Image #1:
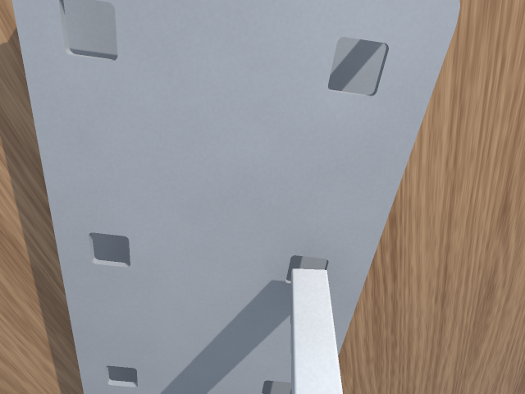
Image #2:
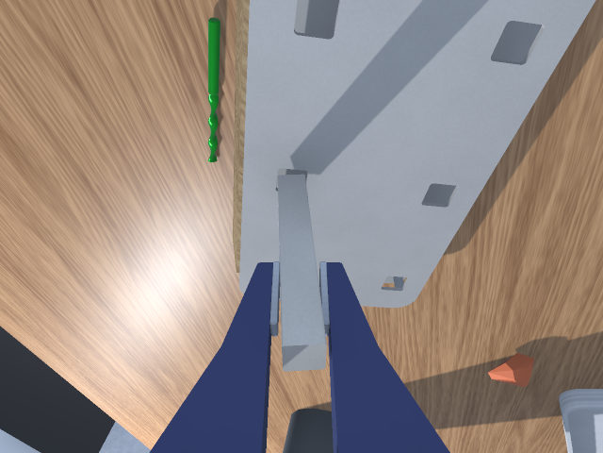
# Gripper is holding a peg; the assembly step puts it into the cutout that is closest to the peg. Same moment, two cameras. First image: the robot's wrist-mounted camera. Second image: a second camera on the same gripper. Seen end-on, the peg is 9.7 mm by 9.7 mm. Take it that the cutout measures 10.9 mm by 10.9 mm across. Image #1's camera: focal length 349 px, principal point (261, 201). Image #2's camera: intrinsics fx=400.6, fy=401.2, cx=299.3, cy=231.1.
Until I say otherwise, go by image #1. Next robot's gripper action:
Swing the peg's tail end 4.0 deg to the right and 6.7 deg toward the viewer, pivoting on its leading end. Roll it 7.5 deg clockwise, as seen from its tail end. Then push it straight in.
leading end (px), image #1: (308, 281)
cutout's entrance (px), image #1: (306, 272)
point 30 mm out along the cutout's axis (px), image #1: (321, 364)
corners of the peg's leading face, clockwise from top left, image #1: (291, 268), (327, 269), (323, 293), (290, 291)
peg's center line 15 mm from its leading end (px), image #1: (311, 328)
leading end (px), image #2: (291, 186)
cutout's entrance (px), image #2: (291, 181)
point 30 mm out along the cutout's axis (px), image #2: (291, 242)
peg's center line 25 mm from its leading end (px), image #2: (294, 230)
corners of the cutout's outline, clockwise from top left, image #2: (278, 167), (308, 171), (304, 194), (275, 191)
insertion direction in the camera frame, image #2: [-0.01, -0.72, 0.69]
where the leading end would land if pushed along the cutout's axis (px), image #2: (291, 180)
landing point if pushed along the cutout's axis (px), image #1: (306, 273)

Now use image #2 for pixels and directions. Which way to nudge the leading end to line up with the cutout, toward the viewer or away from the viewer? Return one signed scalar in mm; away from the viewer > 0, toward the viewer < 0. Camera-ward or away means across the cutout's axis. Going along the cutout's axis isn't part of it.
+0.5

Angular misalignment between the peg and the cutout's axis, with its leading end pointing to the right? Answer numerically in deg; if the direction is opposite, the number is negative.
-2.5

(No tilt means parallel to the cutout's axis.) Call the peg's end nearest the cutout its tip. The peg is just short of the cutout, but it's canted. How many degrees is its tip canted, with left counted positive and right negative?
+2.5°
